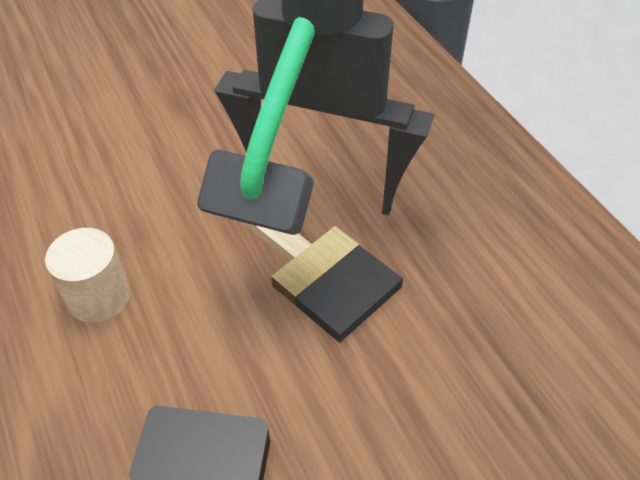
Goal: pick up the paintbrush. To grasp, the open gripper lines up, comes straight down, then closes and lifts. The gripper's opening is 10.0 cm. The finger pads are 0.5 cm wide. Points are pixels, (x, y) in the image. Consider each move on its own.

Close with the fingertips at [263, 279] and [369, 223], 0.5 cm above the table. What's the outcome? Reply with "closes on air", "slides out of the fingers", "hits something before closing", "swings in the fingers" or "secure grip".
secure grip

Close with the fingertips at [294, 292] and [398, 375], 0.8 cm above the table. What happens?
A finger hits the paintbrush on the way in.

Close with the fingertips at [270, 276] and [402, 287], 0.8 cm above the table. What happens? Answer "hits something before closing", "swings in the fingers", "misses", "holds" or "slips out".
holds
